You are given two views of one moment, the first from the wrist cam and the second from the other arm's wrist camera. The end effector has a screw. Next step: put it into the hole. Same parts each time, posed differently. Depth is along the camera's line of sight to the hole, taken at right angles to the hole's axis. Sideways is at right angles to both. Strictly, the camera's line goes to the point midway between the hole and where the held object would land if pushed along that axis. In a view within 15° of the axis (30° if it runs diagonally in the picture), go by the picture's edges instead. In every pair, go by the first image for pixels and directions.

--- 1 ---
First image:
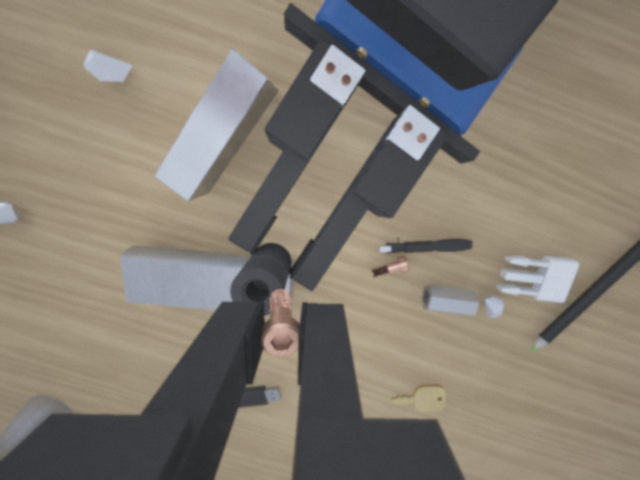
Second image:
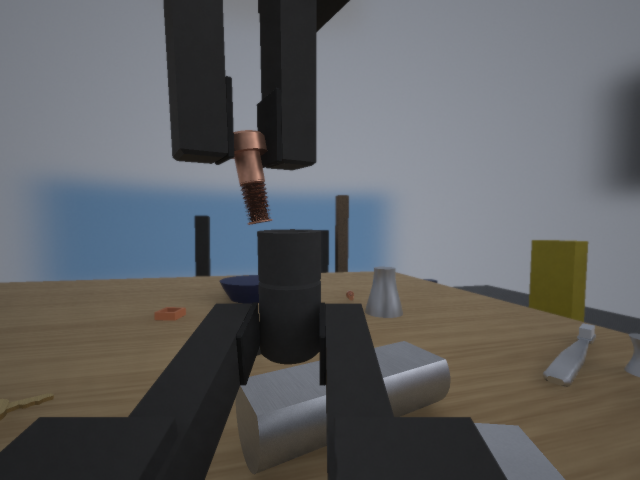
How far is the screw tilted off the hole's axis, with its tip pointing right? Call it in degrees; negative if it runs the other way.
-10
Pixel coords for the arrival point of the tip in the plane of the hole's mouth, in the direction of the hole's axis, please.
(281, 294)

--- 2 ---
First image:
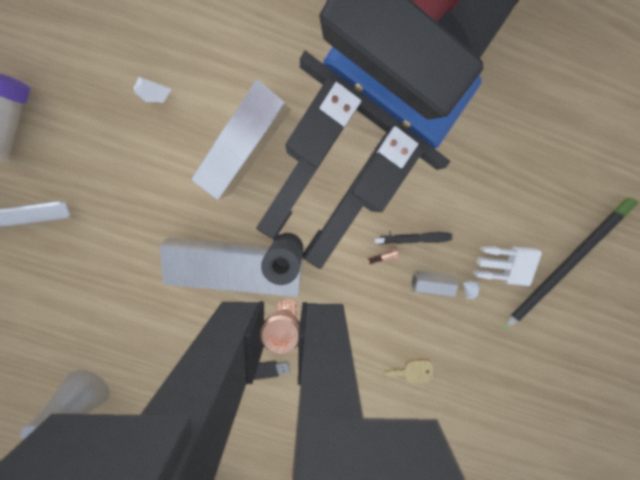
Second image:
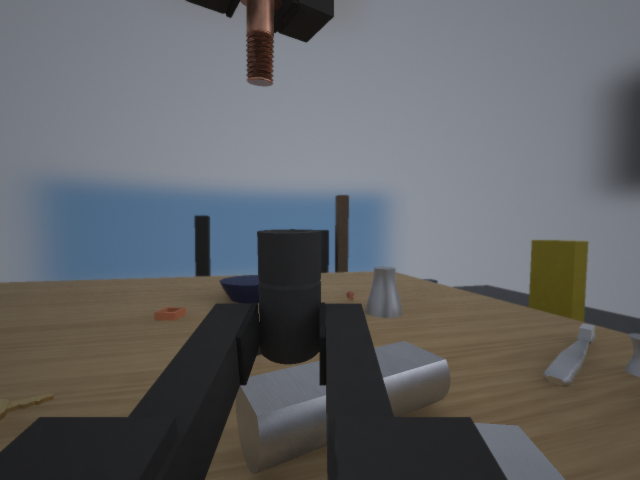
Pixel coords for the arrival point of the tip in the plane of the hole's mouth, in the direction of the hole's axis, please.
(296, 270)
